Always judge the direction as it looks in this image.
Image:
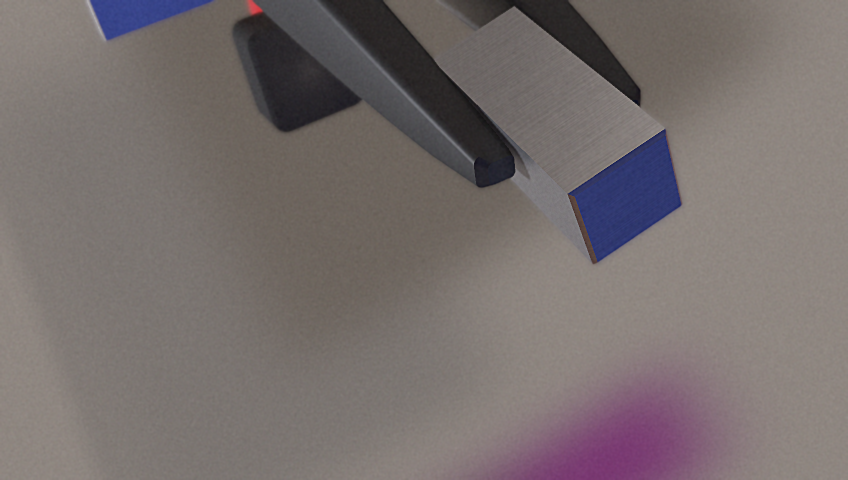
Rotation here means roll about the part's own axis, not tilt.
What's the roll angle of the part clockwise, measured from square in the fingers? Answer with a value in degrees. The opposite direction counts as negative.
-13

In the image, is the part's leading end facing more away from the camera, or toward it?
toward

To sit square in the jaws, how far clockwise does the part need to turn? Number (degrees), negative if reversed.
13
